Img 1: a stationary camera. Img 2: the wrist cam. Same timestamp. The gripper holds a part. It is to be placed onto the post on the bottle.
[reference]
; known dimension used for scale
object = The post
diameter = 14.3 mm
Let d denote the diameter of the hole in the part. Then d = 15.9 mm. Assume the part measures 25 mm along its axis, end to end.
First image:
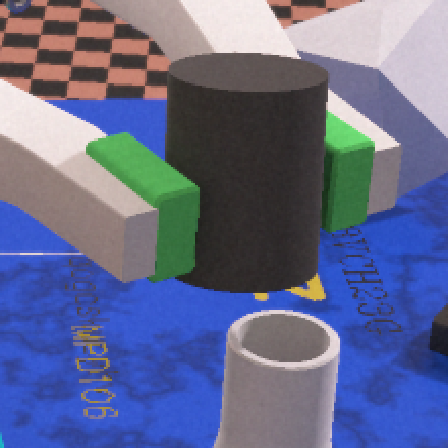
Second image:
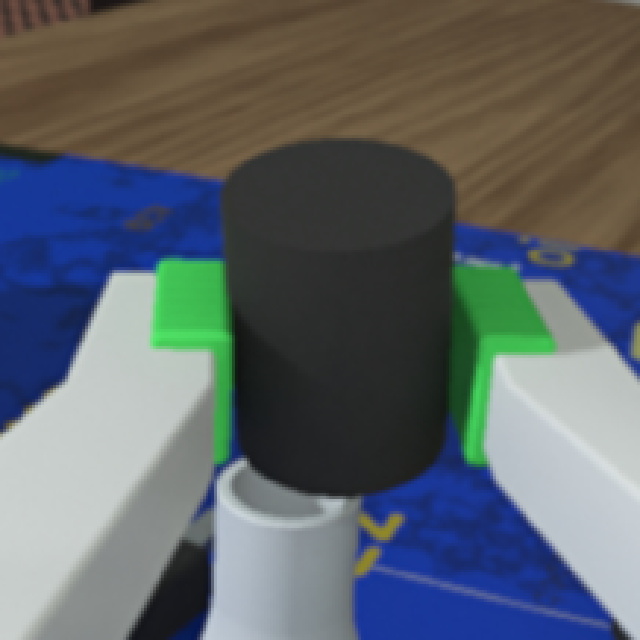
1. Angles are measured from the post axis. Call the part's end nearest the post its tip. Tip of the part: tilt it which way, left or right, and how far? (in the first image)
1.9° to the left
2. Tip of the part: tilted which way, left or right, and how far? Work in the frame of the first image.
1.9° to the right
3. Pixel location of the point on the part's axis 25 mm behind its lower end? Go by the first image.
[247, 73]
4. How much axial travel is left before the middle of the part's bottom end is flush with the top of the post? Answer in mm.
8.9 mm
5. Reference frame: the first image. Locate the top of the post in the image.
[283, 337]
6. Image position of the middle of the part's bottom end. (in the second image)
[341, 431]
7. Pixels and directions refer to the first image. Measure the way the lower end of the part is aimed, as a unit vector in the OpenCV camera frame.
[-0.02, 0.96, 0.29]
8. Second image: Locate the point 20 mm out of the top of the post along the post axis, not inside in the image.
[299, 299]
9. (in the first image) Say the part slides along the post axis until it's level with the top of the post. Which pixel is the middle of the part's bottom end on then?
[234, 327]
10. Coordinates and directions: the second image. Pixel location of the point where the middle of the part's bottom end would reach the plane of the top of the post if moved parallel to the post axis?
[336, 513]
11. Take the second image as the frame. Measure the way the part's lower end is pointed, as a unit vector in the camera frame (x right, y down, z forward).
[0.06, 0.85, 0.52]
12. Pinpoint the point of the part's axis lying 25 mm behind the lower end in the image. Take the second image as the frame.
[338, 193]
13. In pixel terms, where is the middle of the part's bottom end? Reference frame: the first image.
[239, 267]
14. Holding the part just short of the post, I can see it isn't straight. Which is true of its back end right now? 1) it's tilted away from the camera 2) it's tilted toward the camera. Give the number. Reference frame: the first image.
1
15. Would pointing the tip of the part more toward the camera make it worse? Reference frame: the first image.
Yes
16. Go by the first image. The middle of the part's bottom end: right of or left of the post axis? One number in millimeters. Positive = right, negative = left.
-6.3
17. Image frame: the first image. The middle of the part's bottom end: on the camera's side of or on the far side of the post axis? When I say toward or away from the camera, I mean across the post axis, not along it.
Far side
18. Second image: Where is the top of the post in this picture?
[289, 486]
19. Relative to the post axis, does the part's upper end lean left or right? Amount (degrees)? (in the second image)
Left, 3.9°
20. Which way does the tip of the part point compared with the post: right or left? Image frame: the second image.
Right
